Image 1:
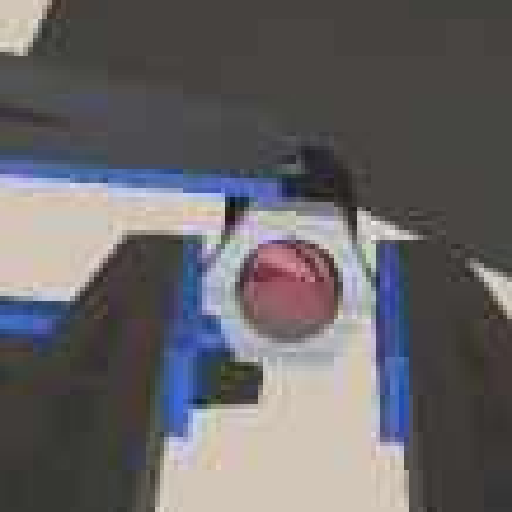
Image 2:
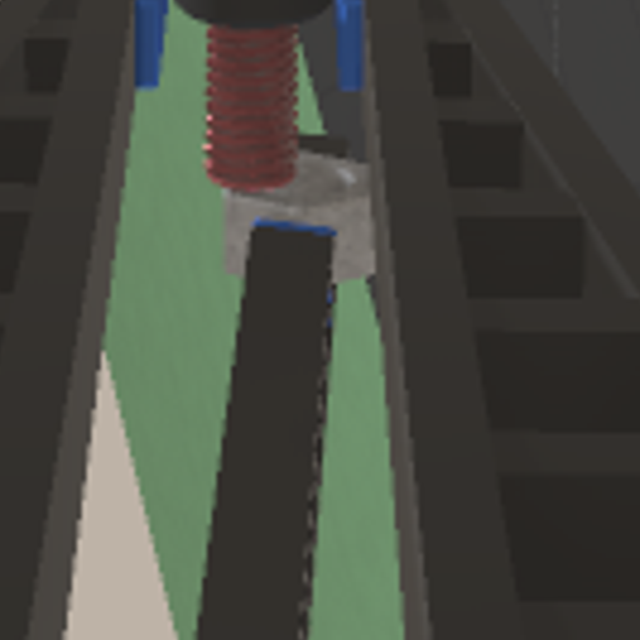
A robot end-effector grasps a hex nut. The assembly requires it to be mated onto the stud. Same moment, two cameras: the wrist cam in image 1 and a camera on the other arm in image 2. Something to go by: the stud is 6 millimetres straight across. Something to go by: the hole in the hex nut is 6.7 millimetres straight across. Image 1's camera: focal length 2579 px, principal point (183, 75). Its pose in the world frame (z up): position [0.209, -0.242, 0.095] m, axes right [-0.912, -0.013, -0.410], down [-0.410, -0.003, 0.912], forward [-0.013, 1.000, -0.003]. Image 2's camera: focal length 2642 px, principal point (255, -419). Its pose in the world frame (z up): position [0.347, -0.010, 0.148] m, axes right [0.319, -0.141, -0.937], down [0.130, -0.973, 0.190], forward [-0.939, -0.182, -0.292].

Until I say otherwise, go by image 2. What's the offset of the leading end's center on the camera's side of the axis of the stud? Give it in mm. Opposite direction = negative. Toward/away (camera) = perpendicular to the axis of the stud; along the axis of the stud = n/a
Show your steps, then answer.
Image 2: leading end at (300, 179), stud at (251, 175)
Image 1: leading end at (289, 272), stud at (286, 319)
Let g be the gap along the axis, d the offset away from image 2's camera, and s the offset to the right in image 2
s ≈ 3.1 mm
In image 2 it looks 0.2 mm out along the axis: 0.94 g - 0.35 d = 0.2
In image 1 it looks 0.1 mm across the axis (right is positive): 1.0 d + 0.04 s = 0.1
Solving: g = 0.2 mm, d = 0.0 mm
Final answer: 0.0
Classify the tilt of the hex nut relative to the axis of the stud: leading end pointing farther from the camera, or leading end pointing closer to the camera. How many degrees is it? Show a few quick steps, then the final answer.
Leading end at (300, 179)
10 mm back along its center line: (299, 329)
If it were straight, that would be at (299, 329)
The difference has a component of 0.0 px farther from the camera
At about 6.5 px/mm, that's 0.0 / 6.5 = 0.0 mm
Its tail end leans asin(0.0 / 10) = 0° that way
Final answer: 0 degrees
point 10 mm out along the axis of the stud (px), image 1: (284, 359)
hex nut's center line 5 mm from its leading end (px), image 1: (288, 290)
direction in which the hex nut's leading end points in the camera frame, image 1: [0.05, -0.15, 0.99]
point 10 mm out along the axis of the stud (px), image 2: (249, 326)
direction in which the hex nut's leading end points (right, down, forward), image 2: [0.01, -0.99, -0.13]
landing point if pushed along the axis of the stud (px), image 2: (300, 176)
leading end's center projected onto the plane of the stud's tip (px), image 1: (289, 271)
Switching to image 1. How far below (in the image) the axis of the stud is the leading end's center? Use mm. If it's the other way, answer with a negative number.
-3.1
